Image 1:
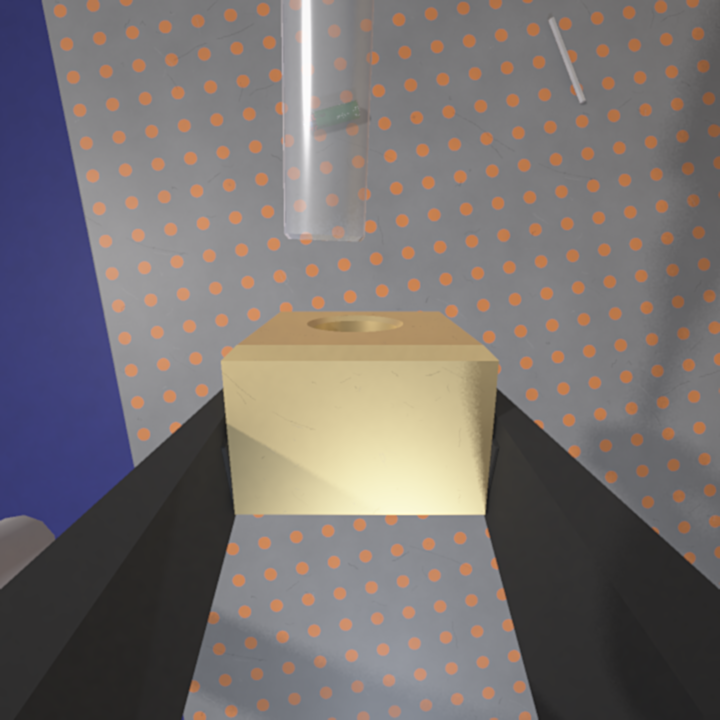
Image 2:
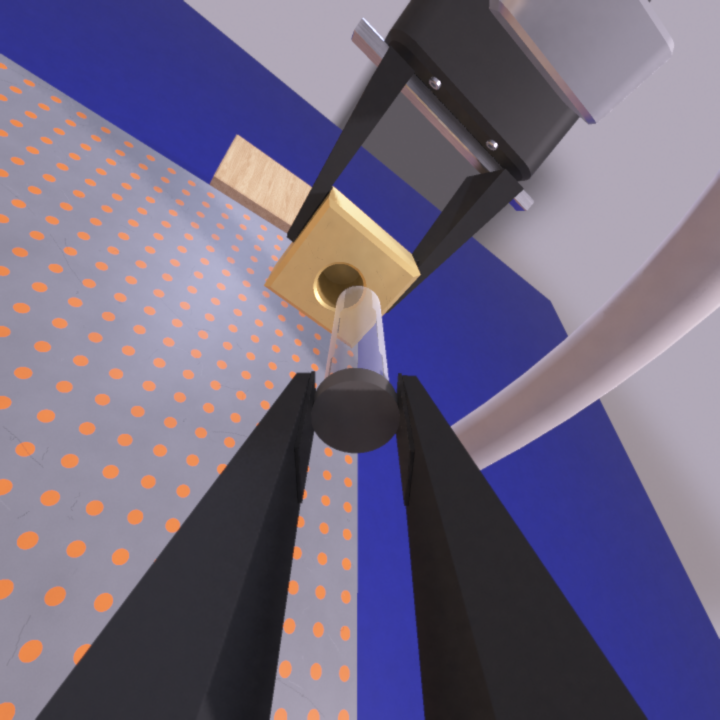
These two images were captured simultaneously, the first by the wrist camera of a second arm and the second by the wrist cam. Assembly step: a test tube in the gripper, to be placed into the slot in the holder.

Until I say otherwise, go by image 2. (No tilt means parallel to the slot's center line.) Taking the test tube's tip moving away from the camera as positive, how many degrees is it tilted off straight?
2.1°

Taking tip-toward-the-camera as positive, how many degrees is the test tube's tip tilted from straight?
-2.1 degrees

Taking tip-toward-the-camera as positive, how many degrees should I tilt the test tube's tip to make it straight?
2.1 degrees

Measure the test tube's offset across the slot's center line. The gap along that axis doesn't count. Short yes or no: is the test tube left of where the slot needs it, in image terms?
No

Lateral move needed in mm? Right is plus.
-8 mm

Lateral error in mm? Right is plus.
8 mm
